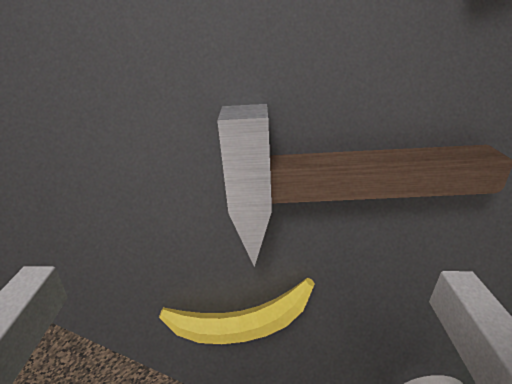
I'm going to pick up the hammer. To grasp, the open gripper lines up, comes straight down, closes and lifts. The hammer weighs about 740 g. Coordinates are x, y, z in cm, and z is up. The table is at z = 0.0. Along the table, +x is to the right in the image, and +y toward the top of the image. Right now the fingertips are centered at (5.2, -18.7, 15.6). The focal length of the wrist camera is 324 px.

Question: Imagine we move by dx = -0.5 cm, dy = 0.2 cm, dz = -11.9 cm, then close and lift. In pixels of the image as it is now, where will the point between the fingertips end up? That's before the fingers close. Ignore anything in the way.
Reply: (244, 131)

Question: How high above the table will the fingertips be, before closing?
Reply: 3.7 cm

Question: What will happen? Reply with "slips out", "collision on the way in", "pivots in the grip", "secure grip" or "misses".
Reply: misses

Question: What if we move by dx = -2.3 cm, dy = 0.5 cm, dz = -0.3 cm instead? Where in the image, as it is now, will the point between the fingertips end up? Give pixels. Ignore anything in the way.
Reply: (165, 262)

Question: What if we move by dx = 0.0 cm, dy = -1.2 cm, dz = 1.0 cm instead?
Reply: (248, 346)

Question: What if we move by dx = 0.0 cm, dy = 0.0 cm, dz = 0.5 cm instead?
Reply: (248, 300)

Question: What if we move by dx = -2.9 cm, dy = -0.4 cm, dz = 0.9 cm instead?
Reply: (135, 321)
